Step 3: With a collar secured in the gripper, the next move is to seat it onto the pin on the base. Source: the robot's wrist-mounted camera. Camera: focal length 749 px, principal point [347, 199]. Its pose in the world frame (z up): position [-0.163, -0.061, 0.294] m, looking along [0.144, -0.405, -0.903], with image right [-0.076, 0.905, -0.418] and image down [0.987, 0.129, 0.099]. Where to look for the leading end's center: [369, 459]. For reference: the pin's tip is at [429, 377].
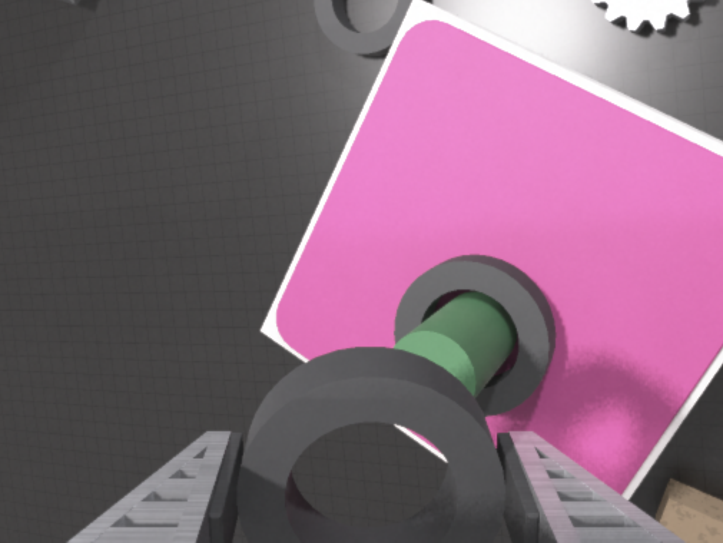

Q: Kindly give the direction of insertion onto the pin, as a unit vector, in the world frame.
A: [0.00, 0.00, -1.00]
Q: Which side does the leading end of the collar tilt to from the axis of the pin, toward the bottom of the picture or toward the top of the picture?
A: up
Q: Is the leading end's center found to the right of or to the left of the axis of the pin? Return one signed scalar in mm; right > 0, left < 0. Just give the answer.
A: 4
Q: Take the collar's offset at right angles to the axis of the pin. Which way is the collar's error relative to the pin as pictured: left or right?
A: Right
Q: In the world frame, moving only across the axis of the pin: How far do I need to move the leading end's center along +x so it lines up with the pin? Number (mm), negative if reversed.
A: 1
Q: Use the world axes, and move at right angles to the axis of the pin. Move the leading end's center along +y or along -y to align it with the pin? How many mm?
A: -y, 4 mm
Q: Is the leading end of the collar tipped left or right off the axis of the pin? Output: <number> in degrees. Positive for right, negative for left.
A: -24
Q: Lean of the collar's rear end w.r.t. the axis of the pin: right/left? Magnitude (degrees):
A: right, 24 deg
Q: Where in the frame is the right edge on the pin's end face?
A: [475, 384]
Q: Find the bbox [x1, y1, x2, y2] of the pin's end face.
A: [386, 331, 475, 422]
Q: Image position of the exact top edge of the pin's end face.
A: [430, 331]
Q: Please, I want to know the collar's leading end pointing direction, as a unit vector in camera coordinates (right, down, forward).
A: [0.00, -0.24, 0.97]
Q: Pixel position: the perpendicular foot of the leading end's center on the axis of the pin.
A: [347, 458]
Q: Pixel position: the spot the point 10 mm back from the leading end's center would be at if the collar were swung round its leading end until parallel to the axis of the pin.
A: [346, 482]
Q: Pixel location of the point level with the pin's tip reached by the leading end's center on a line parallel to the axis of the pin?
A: [447, 377]
